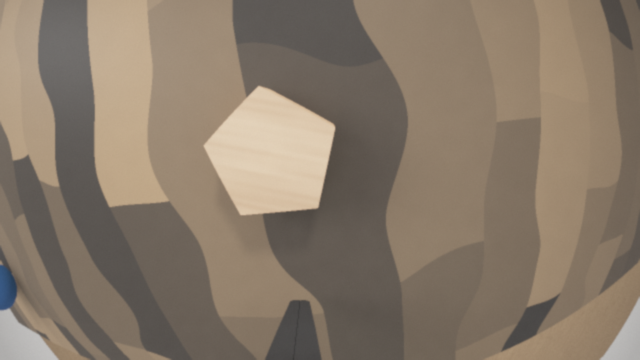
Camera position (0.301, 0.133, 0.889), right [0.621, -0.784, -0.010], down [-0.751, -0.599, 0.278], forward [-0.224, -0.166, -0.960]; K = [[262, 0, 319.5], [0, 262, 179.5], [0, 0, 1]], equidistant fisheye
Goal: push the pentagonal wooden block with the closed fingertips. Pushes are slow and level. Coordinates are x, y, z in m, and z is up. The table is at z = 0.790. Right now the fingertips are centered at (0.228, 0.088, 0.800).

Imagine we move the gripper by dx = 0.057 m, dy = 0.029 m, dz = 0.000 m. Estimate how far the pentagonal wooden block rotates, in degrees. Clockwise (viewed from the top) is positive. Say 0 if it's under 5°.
-29

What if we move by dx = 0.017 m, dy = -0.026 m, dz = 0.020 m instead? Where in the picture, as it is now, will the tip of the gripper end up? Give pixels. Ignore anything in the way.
(374, 341)

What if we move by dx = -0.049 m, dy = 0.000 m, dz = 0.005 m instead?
(247, 355)
